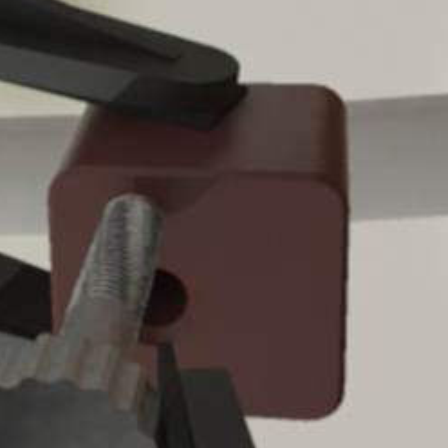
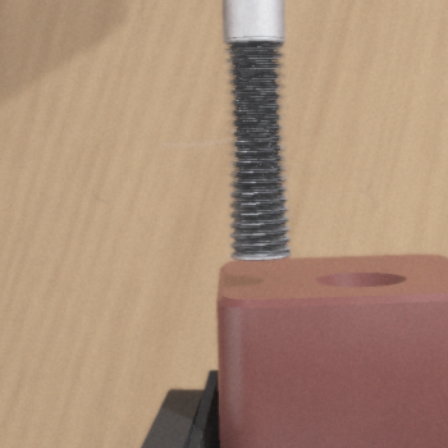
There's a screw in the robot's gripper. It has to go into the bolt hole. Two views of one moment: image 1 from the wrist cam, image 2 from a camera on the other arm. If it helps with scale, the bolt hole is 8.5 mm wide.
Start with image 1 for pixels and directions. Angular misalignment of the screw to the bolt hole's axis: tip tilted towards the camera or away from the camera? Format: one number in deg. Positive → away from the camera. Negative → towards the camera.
0

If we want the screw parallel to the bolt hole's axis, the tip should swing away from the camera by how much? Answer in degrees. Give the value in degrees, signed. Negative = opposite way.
0

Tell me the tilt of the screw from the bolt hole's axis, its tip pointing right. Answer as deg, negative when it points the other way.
0

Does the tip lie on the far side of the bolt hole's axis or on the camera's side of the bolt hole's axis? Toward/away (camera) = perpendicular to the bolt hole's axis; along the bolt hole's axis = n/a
Camera's side

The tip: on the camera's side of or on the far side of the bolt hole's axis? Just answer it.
Camera's side
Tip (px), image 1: (133,223)
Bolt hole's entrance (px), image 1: (153,304)
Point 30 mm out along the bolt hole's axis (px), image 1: (122,434)
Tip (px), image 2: (260,257)
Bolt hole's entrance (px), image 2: (360,279)
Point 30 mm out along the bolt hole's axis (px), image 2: (356,46)
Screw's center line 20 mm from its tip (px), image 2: (256,98)
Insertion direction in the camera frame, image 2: [0.02, 1.00, 0.07]
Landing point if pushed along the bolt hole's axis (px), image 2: (261,285)
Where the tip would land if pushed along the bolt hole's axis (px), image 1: (137,211)

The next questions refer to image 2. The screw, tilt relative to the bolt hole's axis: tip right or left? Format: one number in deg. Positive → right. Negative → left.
0

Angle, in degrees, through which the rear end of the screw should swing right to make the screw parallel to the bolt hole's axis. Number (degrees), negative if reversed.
0
